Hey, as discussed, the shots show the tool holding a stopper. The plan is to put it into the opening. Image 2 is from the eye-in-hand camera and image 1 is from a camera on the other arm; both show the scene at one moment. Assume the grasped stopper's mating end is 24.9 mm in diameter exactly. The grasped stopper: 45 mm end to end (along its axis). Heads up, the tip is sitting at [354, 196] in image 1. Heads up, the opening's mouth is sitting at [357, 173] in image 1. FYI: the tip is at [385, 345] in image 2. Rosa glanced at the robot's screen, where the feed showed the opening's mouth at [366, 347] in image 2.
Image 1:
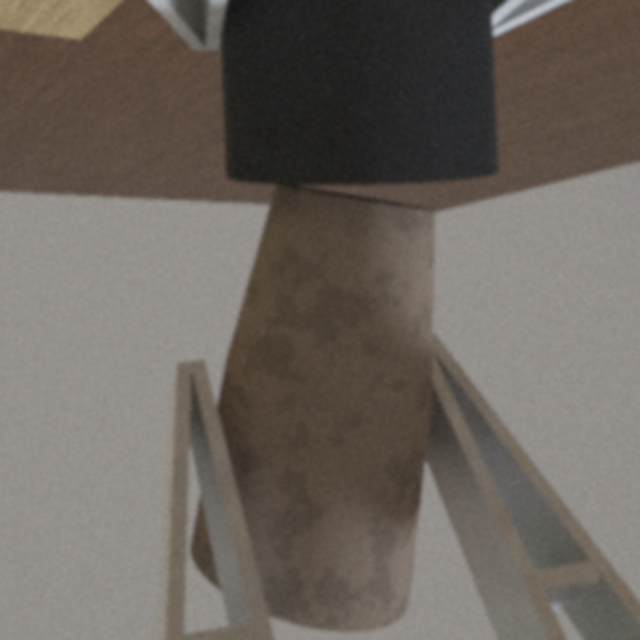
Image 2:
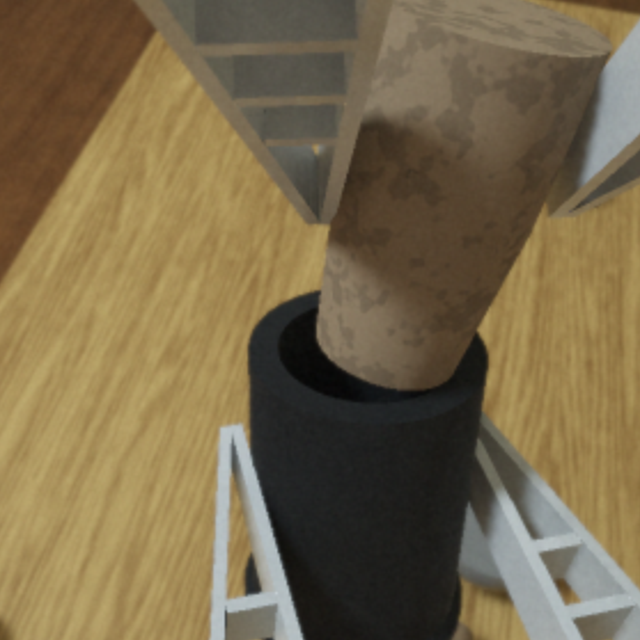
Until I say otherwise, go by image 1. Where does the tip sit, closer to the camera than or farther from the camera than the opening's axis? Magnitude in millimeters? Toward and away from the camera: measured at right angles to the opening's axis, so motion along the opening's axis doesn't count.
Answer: closer, 4 mm

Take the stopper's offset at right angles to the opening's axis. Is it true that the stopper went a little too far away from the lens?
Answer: No

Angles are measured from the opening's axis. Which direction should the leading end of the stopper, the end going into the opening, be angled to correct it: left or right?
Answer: left

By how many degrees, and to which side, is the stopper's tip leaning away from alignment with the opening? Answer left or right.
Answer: 11 degrees, right

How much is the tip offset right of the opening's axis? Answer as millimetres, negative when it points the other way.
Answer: -1

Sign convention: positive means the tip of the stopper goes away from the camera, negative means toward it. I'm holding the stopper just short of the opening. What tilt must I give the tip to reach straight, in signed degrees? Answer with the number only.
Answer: -5

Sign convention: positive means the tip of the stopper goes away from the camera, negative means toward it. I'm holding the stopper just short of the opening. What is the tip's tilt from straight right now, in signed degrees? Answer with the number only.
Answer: 5

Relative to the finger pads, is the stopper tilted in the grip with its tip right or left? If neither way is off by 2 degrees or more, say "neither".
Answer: right
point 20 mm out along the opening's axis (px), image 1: [363, 330]
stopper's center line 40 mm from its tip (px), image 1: [304, 523]
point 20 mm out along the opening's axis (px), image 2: [374, 221]
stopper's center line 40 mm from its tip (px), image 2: [477, 61]
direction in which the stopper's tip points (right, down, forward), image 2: [-0.18, 0.83, 0.52]
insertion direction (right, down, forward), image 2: [0.02, 0.84, 0.53]
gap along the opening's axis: 3 mm
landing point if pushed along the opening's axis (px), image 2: [384, 361]
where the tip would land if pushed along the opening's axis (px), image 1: [353, 175]

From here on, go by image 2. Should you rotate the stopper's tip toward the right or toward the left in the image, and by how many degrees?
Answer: Toward the right, 11°

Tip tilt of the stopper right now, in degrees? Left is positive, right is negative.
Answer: +11°
